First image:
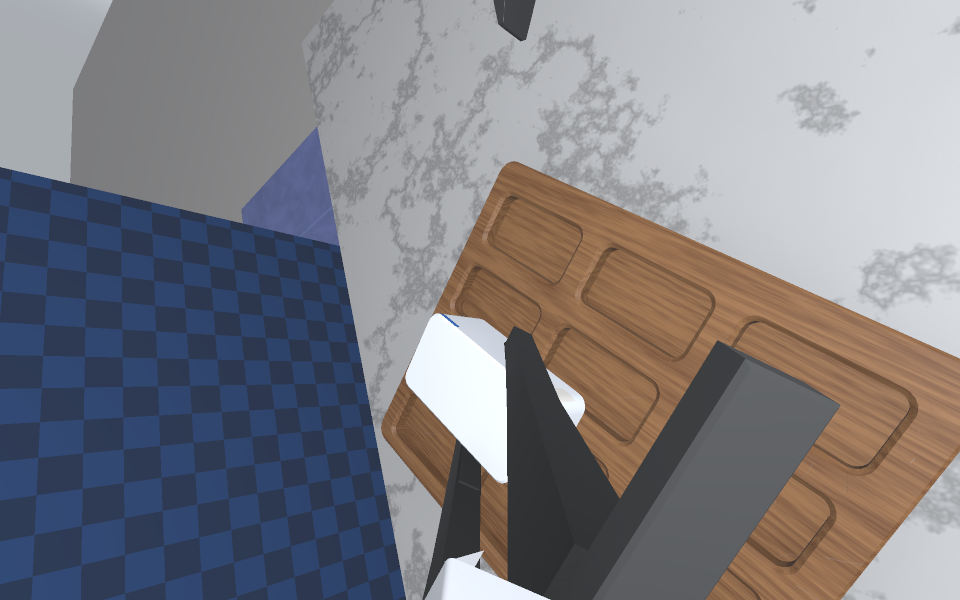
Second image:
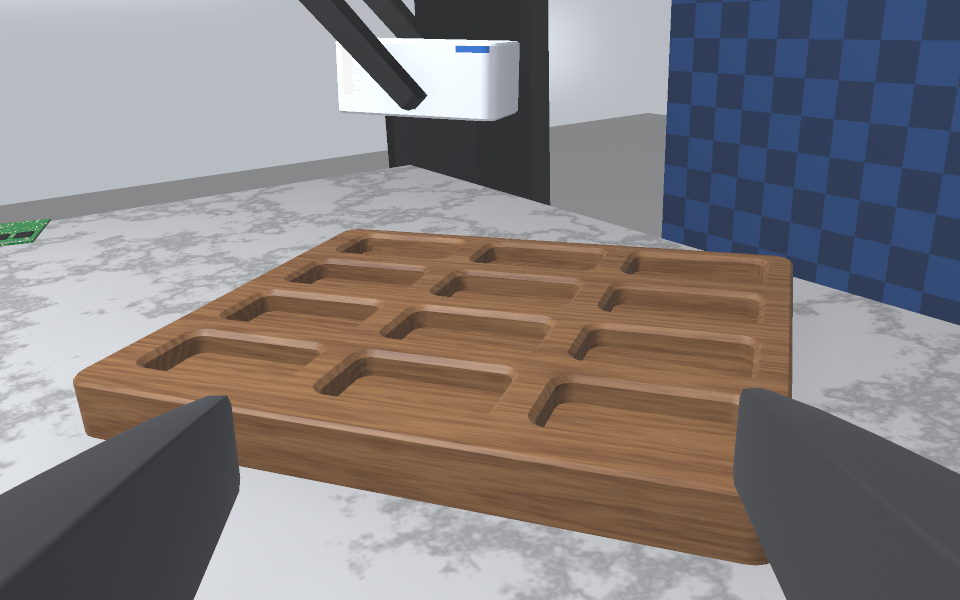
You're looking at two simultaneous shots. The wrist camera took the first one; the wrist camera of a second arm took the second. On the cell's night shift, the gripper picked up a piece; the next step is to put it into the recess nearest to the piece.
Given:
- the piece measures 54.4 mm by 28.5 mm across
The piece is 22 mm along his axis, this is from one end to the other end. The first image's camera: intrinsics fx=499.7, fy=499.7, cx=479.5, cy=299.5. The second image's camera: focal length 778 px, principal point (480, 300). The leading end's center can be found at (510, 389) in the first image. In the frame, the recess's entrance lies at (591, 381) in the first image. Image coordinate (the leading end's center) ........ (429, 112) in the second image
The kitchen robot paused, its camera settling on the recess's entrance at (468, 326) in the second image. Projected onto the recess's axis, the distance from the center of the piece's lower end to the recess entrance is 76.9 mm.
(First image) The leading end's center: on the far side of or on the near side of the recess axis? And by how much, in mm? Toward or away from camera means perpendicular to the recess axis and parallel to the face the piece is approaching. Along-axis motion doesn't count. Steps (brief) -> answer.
The first image: leading end at (510, 389), recess at (591, 381)
The second image: leading end at (429, 112), recess at (468, 326)
Let g be the gap along the axis, d the offset away from the first image's camera, and s the offset downward in the first image
s ≈ 2.1 mm
In the first image it looks 26.8 mm out along the axis: 0.45 g + 0.89 d - 0.01 s = 26.8
In the second image it looks 71.0 mm out along the axis: 0.92 g + 0.09 d + 0.37 s = 71.0
Solving: g = 77.2 mm, d = -8.9 mm
Answer: 8.9 mm to the near side
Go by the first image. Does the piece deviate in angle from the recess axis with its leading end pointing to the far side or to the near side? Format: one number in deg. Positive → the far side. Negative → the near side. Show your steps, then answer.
If it were straight, the piece would be seen about 36° from end-on
It's seen about 39° from end-on
Its rear end leans 39 - 36 = 3° to the far side, so its leading end points to the near side
Answer: -3
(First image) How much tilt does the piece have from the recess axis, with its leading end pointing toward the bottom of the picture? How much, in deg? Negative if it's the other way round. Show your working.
Leading end at (510, 389)
20 mm back along its center line: (469, 391)
If it were straight, that would be at (472, 391)
The difference has a component of 0.5 px toward the top of the picture
At about 3.3 px/mm, that's 0.5 / 3.3 = 0.2 mm
Its rear end leans asin(0.2 / 20) = 1° that way, so its leading end points toward the bottom of the picture
Answer: +1
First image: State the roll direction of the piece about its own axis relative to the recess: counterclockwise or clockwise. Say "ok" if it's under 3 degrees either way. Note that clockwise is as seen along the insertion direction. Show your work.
Across its leading end, its midline runs from (494, 422) to (527, 355)
Matched to the recess, that would run from (493, 422) to (528, 356)
So it's rolled about 1° counterclockwise
Answer: ok
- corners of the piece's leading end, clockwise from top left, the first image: (478, 317), (588, 402), (548, 475), (449, 379)
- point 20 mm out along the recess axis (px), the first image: (570, 382)
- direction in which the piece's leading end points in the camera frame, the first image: [0.67, 0.11, 0.73]
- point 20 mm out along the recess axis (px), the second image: (465, 274)
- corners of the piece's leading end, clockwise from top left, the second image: (337, 112), (375, 104), (518, 112), (491, 121)
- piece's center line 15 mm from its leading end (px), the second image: (428, 64)
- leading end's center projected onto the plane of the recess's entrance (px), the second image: (442, 328)
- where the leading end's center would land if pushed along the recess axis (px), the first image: (609, 385)
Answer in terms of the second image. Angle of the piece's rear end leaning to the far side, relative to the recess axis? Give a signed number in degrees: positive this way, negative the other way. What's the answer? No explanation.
0
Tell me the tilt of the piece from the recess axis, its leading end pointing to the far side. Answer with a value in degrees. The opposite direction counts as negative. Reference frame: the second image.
0
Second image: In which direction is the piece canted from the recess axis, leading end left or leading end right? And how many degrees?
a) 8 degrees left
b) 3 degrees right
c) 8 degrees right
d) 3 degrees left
d
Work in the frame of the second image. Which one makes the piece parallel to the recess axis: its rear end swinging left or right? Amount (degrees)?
3 degrees left
